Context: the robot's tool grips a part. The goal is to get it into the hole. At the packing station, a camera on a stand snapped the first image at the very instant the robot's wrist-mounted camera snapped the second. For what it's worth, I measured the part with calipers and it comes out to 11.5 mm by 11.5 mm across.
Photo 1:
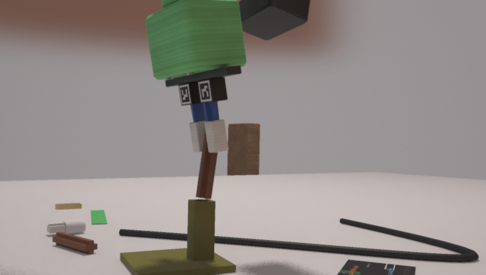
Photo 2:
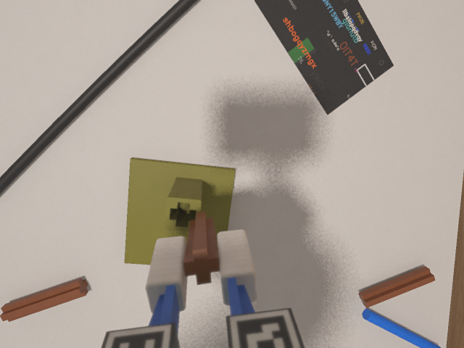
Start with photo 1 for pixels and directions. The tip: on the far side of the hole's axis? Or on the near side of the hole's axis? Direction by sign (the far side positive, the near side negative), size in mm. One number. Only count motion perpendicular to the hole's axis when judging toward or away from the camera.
-10.6
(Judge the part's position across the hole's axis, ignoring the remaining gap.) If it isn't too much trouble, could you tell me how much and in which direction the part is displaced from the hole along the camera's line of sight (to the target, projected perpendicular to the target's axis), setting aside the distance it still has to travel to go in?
10.6 mm toward the camera
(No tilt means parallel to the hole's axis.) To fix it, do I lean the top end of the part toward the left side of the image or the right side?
Left side
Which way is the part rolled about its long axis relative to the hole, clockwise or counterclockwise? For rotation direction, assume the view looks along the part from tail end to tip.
Counterclockwise
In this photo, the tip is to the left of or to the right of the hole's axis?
Right
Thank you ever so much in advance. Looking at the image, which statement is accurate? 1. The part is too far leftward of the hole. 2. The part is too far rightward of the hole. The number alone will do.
2
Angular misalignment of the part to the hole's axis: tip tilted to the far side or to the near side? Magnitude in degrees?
Near side, 2.8°
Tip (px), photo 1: [203, 197]
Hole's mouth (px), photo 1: [201, 200]
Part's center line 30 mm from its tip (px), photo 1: [208, 159]
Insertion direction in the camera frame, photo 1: [-0.02, 1.00, -0.02]
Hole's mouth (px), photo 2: [182, 214]
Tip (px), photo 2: [202, 223]
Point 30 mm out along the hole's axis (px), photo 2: [177, 240]
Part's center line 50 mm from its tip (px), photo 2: [202, 260]
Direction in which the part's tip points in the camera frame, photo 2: [-0.10, -0.08, 0.99]
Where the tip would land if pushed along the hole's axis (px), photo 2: [202, 220]
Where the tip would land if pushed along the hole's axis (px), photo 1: [203, 202]
